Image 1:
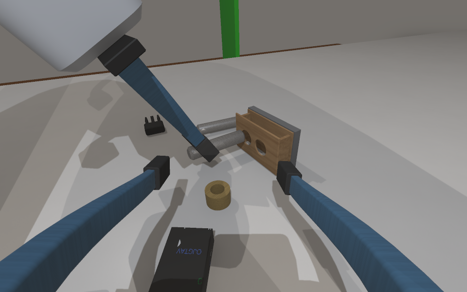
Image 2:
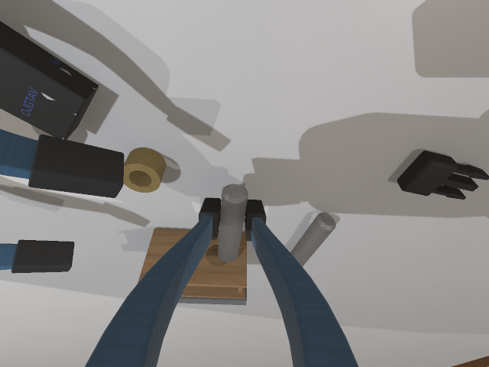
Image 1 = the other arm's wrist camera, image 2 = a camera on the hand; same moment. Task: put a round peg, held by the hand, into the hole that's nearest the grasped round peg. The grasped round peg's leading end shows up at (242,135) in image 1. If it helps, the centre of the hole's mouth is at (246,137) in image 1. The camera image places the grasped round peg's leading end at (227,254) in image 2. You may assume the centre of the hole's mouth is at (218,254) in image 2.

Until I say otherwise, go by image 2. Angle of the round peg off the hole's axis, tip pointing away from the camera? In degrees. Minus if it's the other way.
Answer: 0

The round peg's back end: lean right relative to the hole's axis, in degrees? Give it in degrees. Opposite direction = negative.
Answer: 2

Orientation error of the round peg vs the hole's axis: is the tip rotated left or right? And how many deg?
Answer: 2° left

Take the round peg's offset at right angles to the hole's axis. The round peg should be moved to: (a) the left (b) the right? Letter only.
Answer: a

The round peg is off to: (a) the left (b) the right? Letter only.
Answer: b
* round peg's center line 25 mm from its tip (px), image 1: (222,142)
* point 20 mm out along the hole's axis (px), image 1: (230,143)
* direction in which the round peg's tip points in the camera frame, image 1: [0.85, -0.31, 0.42]
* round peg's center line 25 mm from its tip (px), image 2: (230,232)
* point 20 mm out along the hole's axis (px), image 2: (218,237)
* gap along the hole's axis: 0.3 mm
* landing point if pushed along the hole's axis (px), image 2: (227,254)
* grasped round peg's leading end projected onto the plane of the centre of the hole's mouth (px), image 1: (242,135)
